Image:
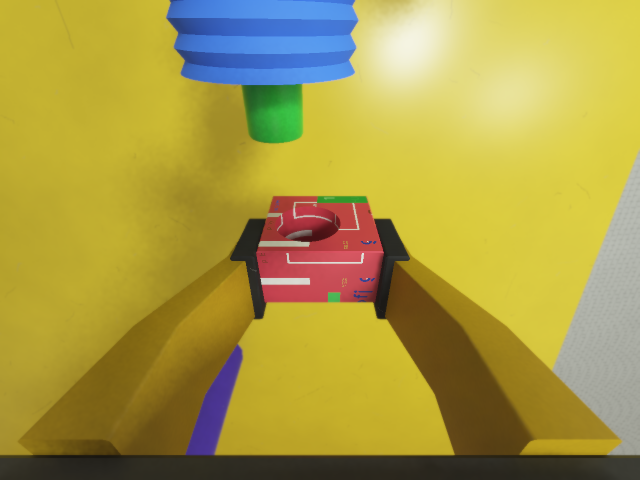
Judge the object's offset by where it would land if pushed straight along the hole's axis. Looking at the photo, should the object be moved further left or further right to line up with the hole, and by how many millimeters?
Further right, 8.9 mm

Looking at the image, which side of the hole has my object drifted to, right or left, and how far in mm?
Left, 8.9 mm

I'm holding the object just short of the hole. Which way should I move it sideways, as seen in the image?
Right.

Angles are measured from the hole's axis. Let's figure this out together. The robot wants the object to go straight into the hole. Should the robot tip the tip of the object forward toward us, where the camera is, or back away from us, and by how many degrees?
Forward toward us, 2 degrees.

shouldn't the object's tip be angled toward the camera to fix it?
yes

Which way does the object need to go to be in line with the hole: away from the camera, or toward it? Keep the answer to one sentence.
It needs to go toward the camera.

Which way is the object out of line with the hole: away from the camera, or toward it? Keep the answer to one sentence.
It is out of line away from the camera.
